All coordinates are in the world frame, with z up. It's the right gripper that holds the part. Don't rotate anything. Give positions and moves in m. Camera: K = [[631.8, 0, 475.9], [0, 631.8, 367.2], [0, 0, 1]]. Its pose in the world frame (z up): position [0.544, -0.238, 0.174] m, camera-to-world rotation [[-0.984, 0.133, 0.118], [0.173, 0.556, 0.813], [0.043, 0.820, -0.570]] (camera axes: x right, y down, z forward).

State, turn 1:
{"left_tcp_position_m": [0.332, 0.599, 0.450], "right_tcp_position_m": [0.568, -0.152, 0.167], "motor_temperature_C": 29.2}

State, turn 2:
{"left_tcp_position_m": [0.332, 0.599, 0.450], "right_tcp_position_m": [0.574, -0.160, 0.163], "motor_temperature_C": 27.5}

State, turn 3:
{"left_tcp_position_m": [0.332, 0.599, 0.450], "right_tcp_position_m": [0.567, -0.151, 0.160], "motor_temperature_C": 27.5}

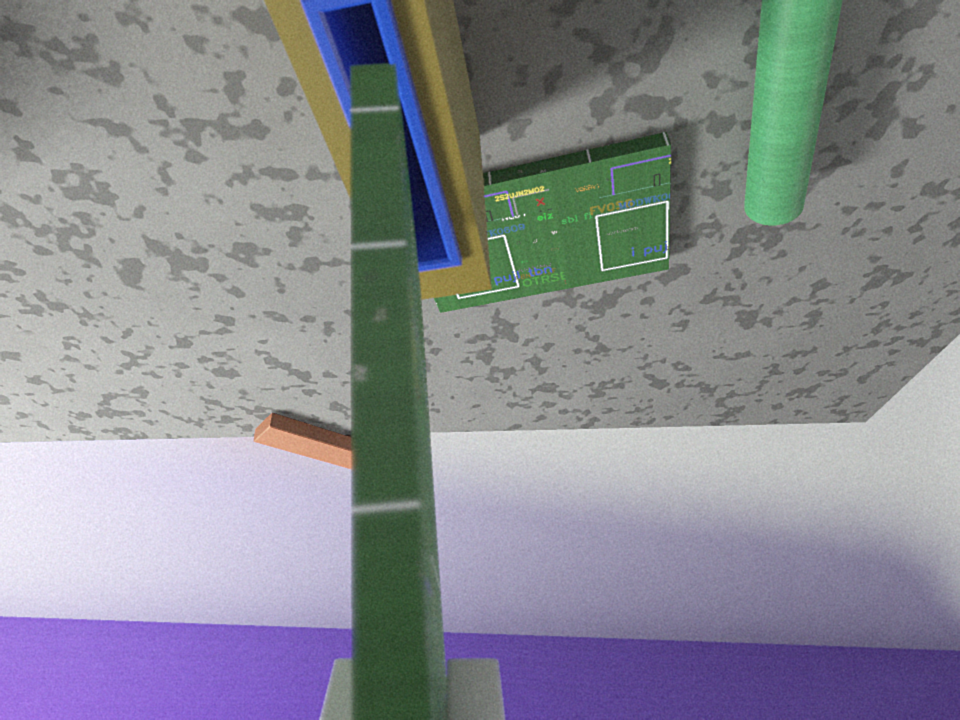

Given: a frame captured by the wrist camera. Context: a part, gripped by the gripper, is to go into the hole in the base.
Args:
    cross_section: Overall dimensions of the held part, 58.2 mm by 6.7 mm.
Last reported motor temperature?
27.5 C
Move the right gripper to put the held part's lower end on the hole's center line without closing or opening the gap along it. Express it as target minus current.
[0.000, 0.000, 0.000]
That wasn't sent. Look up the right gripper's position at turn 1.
[0.568, -0.152, 0.167]
